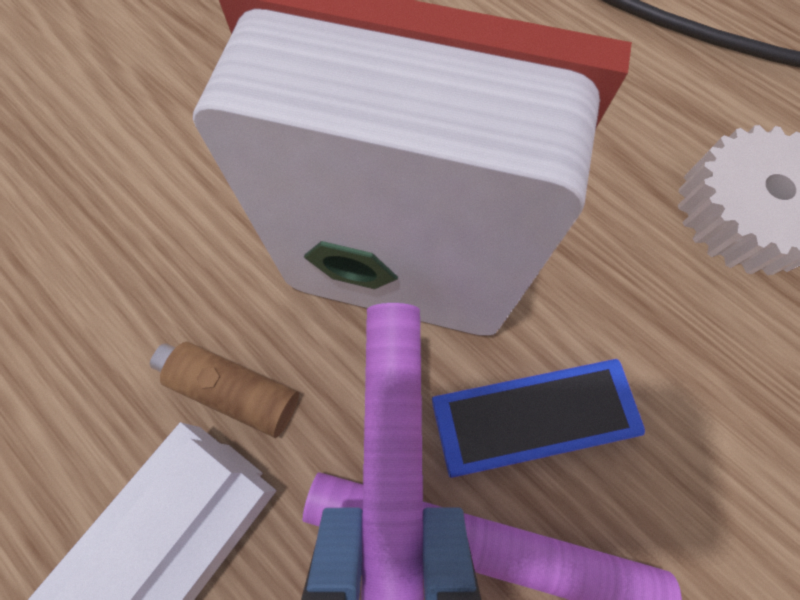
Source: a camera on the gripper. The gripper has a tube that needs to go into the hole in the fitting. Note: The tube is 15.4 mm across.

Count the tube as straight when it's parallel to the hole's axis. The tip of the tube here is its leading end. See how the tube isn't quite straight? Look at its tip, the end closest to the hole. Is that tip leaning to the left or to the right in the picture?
Left
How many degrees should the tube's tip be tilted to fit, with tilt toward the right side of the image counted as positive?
15°
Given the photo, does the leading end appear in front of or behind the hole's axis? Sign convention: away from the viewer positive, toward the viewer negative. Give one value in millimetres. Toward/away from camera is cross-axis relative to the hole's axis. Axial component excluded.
-5.9
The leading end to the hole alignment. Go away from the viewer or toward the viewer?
away
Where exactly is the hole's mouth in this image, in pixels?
(349, 269)
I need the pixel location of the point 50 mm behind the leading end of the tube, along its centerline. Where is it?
(392, 496)
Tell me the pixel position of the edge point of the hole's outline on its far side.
(348, 278)
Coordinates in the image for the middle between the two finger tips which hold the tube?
(392, 525)
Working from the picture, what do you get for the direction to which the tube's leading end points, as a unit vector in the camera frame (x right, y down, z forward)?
[0.00, -0.96, 0.29]
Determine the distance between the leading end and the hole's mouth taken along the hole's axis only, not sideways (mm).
10.6 mm
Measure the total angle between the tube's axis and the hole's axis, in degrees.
15 degrees
